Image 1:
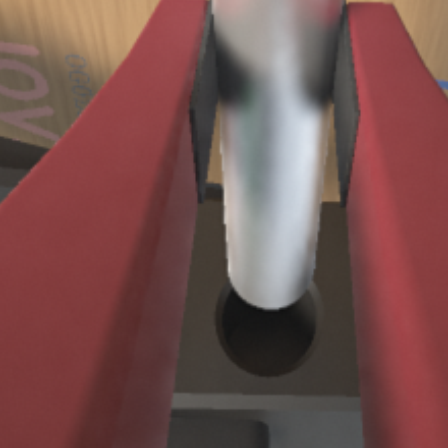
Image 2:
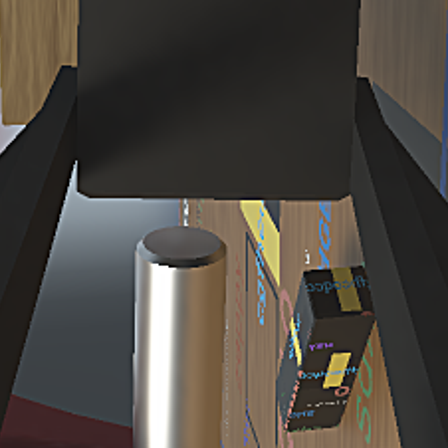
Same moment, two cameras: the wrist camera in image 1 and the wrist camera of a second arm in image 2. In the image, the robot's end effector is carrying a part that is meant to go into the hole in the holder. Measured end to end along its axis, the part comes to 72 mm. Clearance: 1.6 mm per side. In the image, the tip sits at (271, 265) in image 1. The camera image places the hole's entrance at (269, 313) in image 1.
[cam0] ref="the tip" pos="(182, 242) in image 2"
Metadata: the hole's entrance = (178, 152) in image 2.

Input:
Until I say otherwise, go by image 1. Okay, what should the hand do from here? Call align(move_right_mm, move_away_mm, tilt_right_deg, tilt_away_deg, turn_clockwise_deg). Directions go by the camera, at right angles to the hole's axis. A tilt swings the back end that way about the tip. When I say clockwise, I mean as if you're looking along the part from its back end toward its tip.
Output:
align(-0.1, -1.0, 0, 0, 0)
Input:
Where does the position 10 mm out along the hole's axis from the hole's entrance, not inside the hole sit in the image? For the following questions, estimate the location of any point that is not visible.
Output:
(270, 287)
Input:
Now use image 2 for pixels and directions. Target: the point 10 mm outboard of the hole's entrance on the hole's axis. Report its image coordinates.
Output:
(177, 209)
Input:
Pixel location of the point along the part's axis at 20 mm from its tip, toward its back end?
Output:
(179, 352)
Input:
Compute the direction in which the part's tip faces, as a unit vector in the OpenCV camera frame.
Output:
[0.03, -0.99, -0.16]
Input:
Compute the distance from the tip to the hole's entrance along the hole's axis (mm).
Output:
16
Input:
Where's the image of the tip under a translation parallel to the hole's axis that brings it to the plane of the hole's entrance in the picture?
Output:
(184, 152)
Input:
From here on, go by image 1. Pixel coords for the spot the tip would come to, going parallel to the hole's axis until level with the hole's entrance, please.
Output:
(270, 307)
